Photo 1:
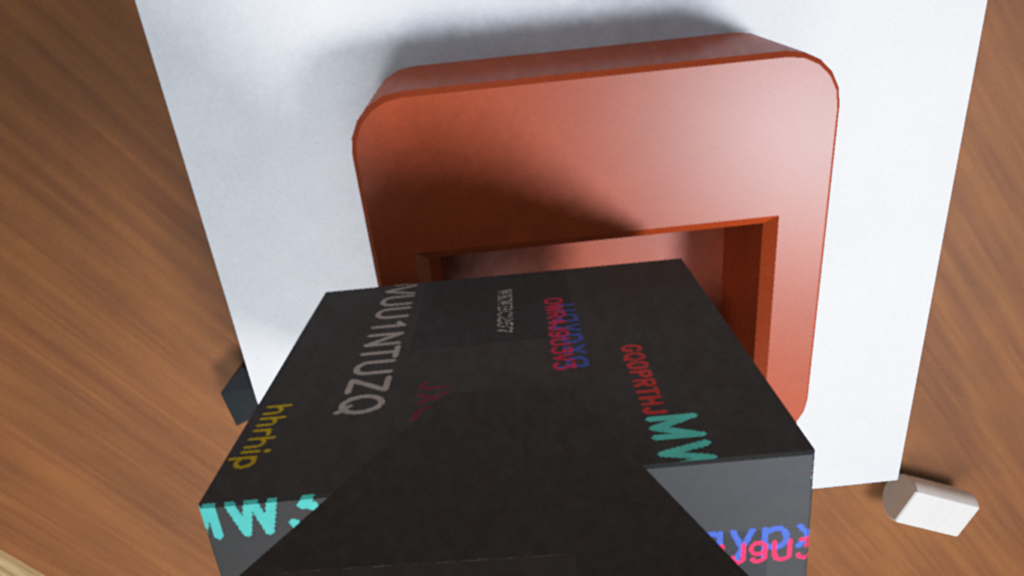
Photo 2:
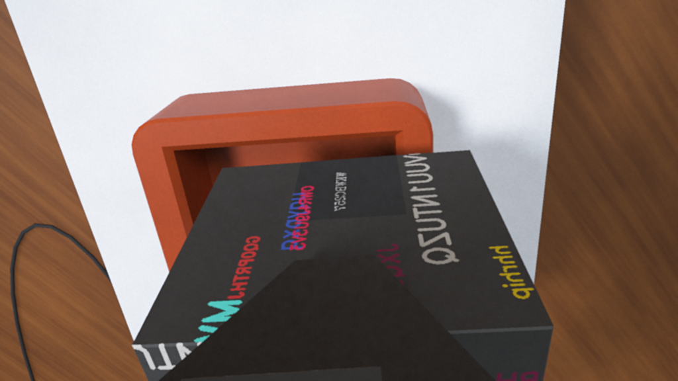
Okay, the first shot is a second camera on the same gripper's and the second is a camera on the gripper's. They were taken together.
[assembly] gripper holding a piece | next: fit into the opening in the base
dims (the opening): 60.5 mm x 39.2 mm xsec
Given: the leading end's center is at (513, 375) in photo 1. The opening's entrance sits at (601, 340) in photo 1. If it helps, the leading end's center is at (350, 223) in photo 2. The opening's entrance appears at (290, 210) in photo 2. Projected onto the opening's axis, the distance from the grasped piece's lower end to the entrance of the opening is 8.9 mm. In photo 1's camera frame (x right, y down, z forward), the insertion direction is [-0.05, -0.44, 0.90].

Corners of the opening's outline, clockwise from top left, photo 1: (427, 262), (767, 227), (754, 408), (455, 439)
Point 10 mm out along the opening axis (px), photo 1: (610, 368)
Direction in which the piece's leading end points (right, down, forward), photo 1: [-0.01, -0.37, 0.93]
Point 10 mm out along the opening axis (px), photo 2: (285, 229)
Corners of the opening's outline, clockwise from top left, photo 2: (170, 153), (395, 138), (401, 263), (202, 271)
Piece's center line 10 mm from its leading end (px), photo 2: (350, 247)
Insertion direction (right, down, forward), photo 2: [0.06, -0.45, 0.89]
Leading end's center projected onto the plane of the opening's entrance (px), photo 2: (351, 207)
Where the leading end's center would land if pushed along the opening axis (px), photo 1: (511, 349)
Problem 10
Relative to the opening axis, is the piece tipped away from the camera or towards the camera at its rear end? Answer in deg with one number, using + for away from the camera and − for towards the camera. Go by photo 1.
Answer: -4
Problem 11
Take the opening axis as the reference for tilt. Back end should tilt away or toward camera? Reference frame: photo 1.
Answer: away
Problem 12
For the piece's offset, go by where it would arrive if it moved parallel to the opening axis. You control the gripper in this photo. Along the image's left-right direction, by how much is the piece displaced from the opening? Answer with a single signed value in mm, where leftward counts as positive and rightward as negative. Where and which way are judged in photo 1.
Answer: +17 mm
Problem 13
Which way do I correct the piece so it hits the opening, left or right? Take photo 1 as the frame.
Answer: right
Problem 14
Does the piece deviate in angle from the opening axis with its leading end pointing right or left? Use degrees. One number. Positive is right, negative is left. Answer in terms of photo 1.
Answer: 1
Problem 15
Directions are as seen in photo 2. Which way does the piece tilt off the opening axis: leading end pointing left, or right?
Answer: Left
